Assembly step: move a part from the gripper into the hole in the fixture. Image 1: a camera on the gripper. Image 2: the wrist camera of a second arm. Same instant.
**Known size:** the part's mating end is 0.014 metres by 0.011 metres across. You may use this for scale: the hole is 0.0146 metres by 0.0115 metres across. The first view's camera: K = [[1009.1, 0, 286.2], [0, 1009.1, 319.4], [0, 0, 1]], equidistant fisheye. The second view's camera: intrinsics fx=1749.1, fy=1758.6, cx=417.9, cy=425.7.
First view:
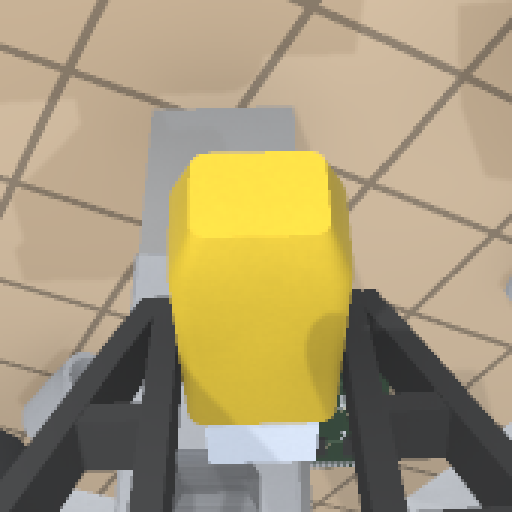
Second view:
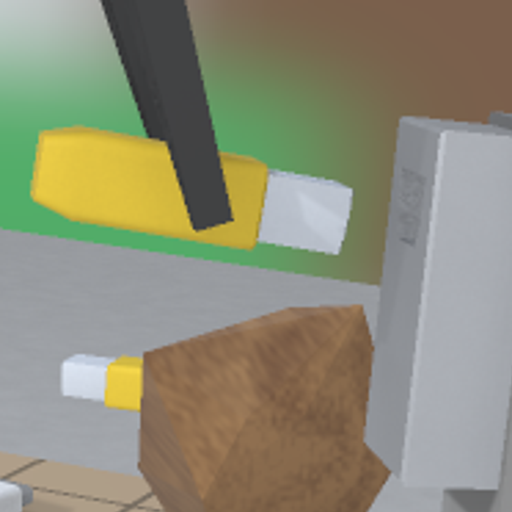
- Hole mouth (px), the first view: (208, 483)
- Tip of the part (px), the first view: (261, 425)
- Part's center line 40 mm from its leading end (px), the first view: (259, 252)
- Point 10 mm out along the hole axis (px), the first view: (203, 449)
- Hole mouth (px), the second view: (409, 207)
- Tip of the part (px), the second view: (339, 218)
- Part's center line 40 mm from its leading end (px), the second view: (97, 176)
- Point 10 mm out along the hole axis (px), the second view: (350, 202)
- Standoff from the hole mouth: 9.7 mm
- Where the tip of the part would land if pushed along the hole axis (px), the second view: (395, 222)
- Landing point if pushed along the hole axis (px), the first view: (262, 460)

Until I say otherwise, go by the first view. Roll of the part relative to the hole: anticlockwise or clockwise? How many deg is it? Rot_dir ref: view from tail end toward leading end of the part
Anticlockwise, 1°

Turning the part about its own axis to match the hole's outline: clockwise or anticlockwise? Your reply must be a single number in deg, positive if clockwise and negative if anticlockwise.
+1

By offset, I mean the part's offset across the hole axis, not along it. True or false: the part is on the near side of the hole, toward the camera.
False

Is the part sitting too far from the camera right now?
Yes

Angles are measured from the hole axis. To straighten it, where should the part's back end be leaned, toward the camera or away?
It should be leaned away from the camera.

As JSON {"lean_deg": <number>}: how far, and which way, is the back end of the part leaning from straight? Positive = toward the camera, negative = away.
{"lean_deg": 5}
